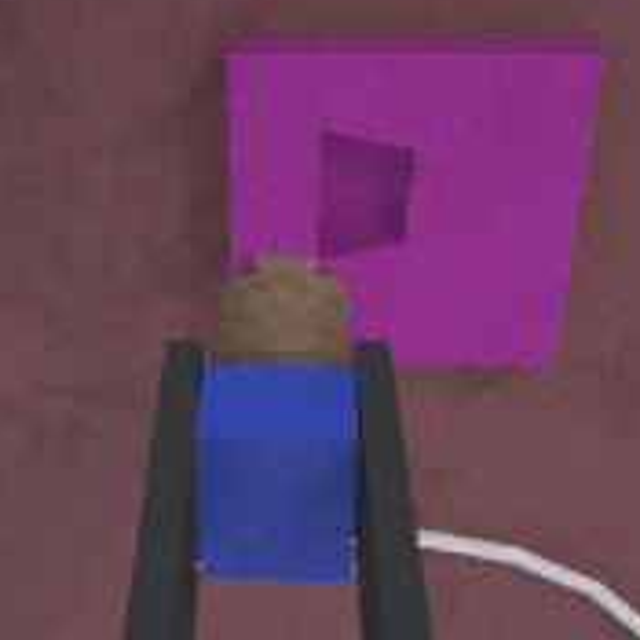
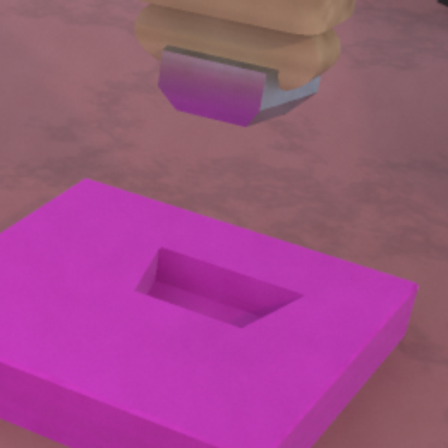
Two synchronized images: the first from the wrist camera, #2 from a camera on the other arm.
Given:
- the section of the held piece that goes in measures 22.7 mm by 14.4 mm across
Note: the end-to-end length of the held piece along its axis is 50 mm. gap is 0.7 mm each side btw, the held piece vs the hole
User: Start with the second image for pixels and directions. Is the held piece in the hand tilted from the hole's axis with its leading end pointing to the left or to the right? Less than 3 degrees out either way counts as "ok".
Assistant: ok
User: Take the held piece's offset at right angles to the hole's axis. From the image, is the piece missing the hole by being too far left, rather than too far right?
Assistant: Yes
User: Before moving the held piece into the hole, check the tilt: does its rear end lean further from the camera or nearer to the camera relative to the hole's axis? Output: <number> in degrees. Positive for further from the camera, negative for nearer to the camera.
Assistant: 3
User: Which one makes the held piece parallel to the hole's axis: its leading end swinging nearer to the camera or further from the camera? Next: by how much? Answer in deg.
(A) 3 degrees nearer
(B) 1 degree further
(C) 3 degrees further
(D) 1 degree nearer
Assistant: C
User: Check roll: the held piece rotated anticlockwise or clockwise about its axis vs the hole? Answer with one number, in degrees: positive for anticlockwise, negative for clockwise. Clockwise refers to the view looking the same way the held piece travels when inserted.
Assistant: 0
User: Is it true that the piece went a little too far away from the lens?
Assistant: Yes
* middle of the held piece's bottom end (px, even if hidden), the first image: [288, 302]
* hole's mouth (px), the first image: [365, 197]
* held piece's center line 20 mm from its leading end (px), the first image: [283, 374]
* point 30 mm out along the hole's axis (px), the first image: [377, 283]
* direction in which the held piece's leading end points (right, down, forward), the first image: [0.04, -0.61, 0.79]
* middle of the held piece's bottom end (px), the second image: [224, 110]
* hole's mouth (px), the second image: [209, 289]
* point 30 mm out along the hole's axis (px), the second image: [245, 97]
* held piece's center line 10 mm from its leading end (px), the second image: [234, 44]
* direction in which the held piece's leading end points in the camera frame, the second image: [-0.05, 0.85, 0.52]
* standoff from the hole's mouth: 22.1 mm
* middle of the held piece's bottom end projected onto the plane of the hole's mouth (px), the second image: [200, 242]
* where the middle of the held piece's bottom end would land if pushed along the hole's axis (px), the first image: [287, 238]
